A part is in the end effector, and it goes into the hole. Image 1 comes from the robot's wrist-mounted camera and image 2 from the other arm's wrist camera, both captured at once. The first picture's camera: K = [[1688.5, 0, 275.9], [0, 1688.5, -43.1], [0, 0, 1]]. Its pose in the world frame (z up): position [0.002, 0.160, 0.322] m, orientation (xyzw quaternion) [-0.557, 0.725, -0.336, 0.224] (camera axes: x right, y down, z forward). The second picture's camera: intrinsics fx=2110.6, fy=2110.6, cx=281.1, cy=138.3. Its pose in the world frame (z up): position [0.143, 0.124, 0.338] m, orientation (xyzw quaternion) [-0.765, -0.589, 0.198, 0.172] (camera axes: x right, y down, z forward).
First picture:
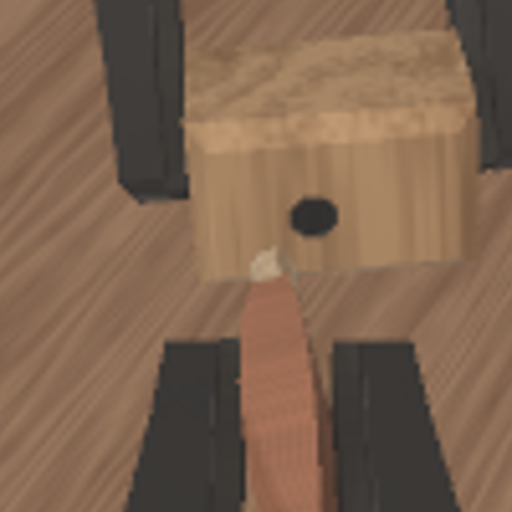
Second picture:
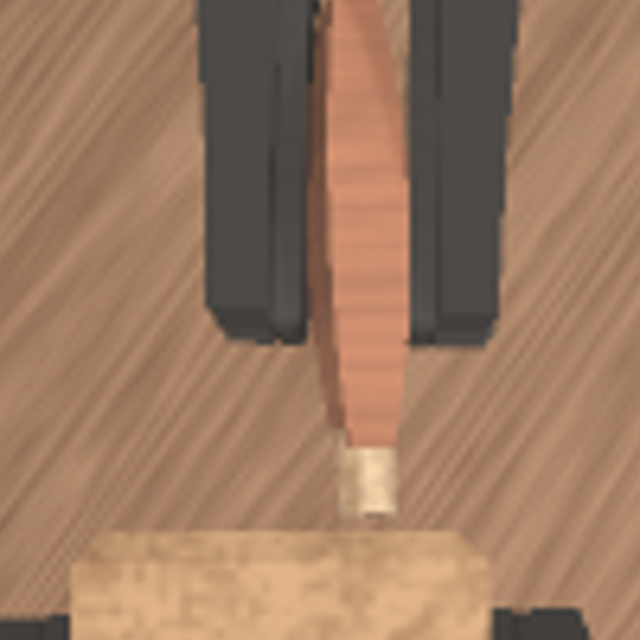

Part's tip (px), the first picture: [273, 265]
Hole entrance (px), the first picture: [313, 217]
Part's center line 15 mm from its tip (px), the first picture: [283, 373]
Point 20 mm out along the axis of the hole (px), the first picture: [328, 358]
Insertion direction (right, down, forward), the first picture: [-0.04, -0.43, 0.90]
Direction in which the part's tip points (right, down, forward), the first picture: [-0.06, -0.44, 0.90]
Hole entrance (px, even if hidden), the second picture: [310, 535]
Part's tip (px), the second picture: [367, 515]
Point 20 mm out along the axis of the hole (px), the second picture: [307, 246]
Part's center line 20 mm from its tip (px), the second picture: [357, 234]
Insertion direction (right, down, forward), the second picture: [0.01, 0.98, -0.22]
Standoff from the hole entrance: 1.5 mm
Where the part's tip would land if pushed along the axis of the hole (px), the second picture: [367, 536]
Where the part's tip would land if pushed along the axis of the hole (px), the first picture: [272, 256]
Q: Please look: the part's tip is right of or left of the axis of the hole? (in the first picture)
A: Left
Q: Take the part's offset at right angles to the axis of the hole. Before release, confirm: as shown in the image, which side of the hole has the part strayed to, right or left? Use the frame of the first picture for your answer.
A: Left
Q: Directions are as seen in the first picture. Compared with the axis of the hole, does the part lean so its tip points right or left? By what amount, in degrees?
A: 1 degree left
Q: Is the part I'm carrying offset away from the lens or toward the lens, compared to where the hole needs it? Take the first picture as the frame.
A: It's offset away from the lens.
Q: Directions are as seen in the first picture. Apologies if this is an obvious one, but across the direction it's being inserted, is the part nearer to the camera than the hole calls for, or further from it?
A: further
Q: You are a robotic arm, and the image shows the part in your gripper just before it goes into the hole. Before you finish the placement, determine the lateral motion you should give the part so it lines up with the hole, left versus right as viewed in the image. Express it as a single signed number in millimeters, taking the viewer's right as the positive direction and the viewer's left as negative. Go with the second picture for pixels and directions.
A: -3.9 mm
